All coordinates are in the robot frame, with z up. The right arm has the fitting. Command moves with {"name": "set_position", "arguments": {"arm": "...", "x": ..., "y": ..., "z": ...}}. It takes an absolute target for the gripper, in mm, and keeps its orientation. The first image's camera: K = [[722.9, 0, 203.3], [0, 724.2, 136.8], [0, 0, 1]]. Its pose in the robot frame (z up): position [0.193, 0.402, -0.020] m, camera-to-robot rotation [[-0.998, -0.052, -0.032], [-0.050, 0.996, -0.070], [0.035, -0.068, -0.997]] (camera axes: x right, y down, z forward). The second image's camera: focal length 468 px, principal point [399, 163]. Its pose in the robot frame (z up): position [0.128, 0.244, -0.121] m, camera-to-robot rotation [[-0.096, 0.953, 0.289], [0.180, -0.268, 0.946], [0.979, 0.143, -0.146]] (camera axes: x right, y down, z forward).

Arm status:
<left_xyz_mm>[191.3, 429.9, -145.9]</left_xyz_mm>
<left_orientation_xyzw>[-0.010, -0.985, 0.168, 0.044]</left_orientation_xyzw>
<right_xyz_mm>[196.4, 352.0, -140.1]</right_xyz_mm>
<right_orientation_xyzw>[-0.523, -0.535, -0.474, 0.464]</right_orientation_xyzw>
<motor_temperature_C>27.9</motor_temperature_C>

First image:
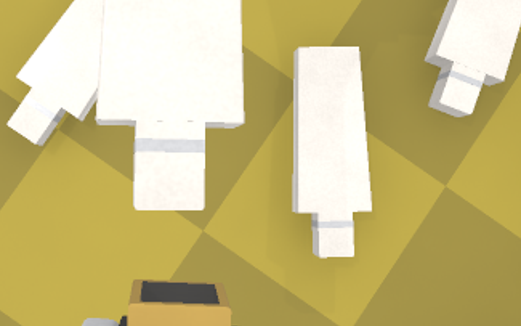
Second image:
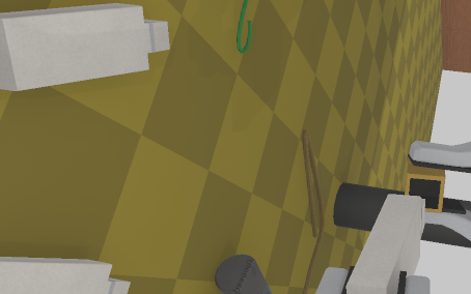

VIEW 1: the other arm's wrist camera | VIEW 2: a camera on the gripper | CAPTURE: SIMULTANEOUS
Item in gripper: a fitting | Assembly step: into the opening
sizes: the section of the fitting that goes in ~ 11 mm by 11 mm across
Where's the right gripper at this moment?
[196.4, 352.0, -140.1]
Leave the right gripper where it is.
{"name": "set_position", "arguments": {"arm": "right", "x": 196.4, "y": 352.0, "z": -140.1}}
